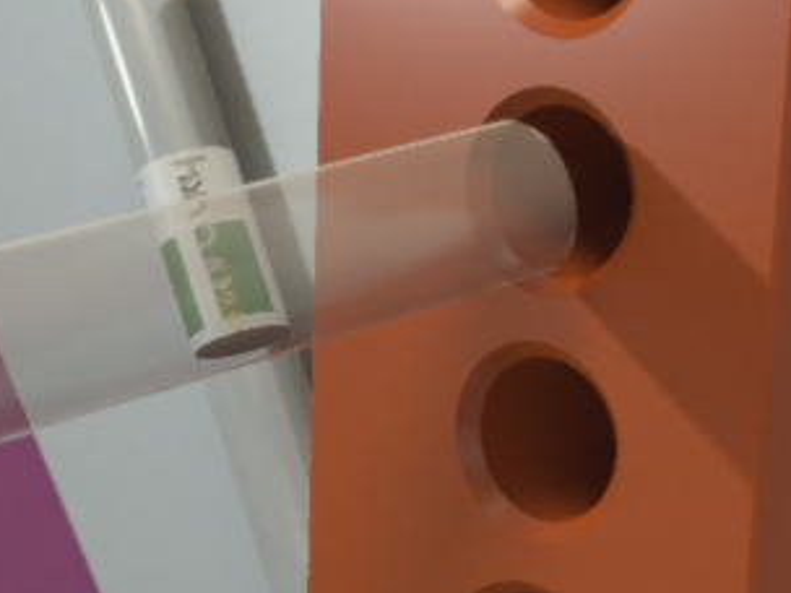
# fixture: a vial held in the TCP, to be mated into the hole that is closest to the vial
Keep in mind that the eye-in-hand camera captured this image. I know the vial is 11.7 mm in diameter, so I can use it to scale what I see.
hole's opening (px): x=548, y=193
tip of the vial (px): x=534, y=194
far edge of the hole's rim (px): x=479, y=199
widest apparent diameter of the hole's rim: 177 px
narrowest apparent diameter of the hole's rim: 140 px
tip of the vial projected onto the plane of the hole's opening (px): x=558, y=192
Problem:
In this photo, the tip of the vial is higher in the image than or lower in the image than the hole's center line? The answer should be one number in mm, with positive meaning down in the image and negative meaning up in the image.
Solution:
0.0
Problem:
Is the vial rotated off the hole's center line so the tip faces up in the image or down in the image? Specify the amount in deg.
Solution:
9.0° up
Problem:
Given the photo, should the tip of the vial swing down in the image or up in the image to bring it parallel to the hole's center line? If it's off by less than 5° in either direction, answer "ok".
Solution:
down
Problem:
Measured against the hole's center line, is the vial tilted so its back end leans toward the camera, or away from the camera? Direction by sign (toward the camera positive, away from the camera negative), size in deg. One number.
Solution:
-20.1
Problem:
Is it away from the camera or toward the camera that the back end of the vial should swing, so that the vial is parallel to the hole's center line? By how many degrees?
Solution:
20.1° toward
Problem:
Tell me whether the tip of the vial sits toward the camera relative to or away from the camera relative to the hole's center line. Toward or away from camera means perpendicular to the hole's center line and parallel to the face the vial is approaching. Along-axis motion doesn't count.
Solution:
toward
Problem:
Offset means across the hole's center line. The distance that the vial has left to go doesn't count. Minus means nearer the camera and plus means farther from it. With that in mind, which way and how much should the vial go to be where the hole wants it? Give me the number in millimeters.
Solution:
+1.0 mm
